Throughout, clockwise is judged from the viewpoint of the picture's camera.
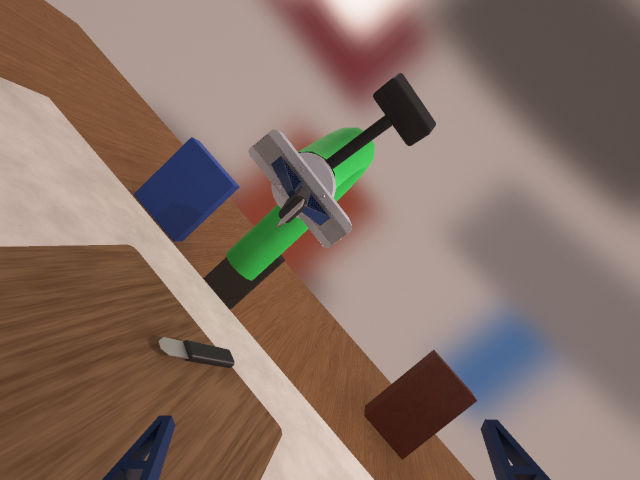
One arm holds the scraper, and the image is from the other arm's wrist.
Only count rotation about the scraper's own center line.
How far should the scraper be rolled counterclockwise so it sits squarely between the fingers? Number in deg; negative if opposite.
-4
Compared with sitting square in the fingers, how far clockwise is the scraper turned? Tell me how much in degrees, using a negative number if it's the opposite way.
-4
